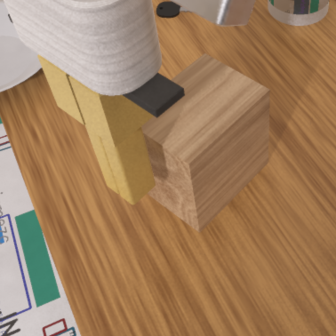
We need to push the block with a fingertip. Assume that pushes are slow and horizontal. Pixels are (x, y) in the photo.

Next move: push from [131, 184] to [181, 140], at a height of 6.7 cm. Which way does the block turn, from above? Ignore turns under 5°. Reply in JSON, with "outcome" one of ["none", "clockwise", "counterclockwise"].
{"outcome": "none"}
